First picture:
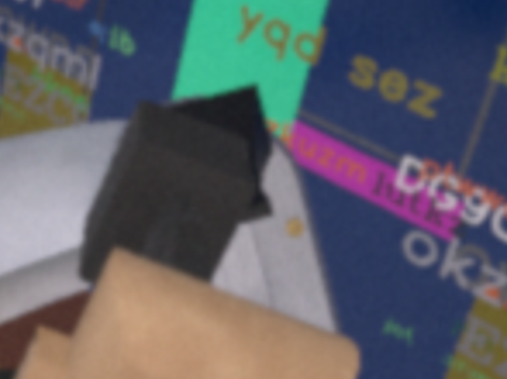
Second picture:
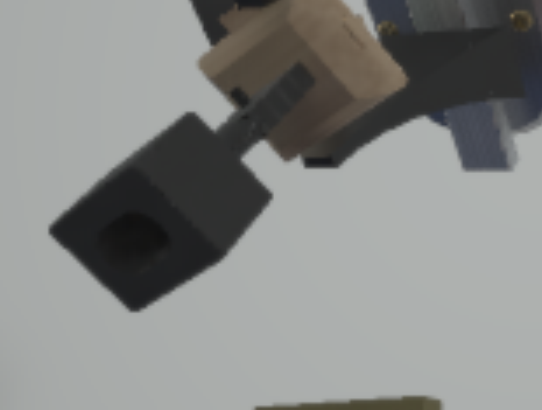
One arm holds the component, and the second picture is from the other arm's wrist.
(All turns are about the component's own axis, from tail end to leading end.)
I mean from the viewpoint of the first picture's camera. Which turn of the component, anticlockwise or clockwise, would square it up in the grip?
Anticlockwise
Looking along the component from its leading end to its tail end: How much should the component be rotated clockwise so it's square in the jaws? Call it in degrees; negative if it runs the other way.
24
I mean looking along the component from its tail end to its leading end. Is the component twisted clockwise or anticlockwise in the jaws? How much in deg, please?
Clockwise, 24°
